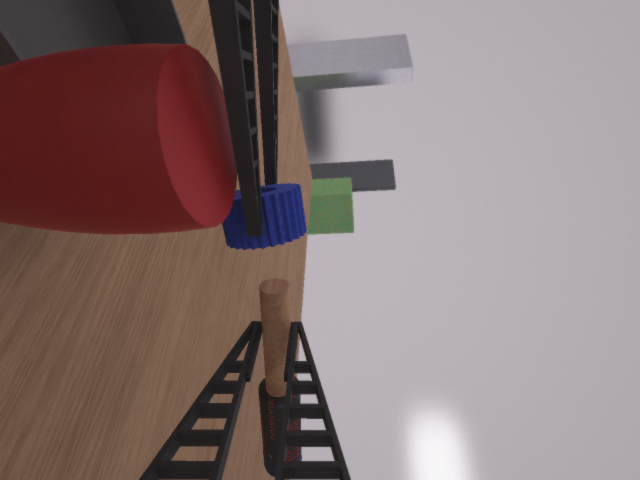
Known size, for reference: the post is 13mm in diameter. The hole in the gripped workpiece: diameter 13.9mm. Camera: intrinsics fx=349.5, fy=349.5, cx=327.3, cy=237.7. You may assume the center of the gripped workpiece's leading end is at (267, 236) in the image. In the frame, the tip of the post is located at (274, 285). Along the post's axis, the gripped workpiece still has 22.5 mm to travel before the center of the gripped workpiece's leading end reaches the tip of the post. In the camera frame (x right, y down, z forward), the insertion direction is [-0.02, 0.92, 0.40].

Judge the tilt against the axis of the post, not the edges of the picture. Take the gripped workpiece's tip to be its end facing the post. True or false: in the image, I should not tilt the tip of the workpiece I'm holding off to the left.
False

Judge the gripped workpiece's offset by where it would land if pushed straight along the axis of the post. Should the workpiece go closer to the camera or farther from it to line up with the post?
Closer

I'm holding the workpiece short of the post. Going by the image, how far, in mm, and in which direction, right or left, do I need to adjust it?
1.9 mm, right

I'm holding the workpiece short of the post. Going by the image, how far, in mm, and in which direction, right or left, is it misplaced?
1.9 mm, left

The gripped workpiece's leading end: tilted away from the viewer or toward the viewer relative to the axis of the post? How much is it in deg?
toward, 8°

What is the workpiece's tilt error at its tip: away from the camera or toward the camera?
The tip is off by 8° toward the camera.
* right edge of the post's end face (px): (289, 284)
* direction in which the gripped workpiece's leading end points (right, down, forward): [0.12, 0.95, 0.29]
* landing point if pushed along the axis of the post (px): (269, 283)
